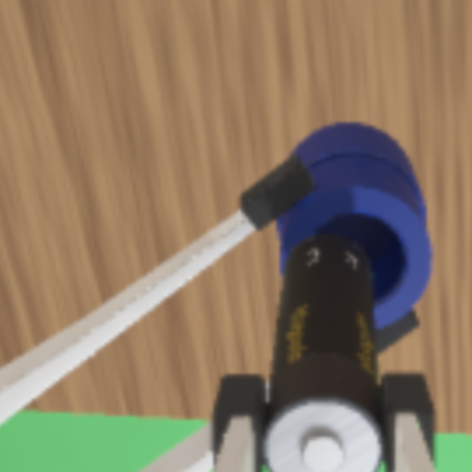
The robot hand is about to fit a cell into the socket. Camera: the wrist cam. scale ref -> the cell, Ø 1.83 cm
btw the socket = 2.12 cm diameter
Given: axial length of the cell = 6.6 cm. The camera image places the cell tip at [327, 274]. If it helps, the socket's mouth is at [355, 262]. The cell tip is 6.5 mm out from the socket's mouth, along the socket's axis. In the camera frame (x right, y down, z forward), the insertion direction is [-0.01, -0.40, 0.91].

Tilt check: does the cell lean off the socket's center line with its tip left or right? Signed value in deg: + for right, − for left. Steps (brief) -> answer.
Tip at [327, 274]
50 mm back along its center line: [324, 398]
If it were straight, that would be at [330, 387]
The difference has a component of 6.7 px left
At about 6.23 px/mm, that's 6.7 / 6.23 = 1.1 mm
Its tail end leans asin(1.1 / 50) = 1° that way, so its tip points right
Answer: +1
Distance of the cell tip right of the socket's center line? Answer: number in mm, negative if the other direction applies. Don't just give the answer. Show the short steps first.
Tip at [327, 274], socket at [355, 262]
Gap along the axis ≈ 6.5 mm
Pushed straight in, it lands at [326, 263]
Its miss has a component of 29.1 px left
Scale that way ≈ 4.7 px/mm
Offset = 29.1 / 4.7 = 6.2 mm
Answer: -6.2
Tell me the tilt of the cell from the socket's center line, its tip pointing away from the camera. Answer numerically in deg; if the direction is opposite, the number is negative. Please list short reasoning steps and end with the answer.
Tip at [327, 274]
50 mm back along its center line: [324, 398]
If it were straight, that would be at [330, 387]
The difference has a component of 10.8 px away from the camera
At about 5.51 px/mm, that's 10.8 / 5.51 = 2.0 mm
Its tail end leans asin(2.0 / 50) = 2° that way, so its tip points towards the camera
Answer: -2
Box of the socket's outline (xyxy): [306, 214, 405, 307]
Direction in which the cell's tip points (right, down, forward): [0.00, -0.44, 0.90]
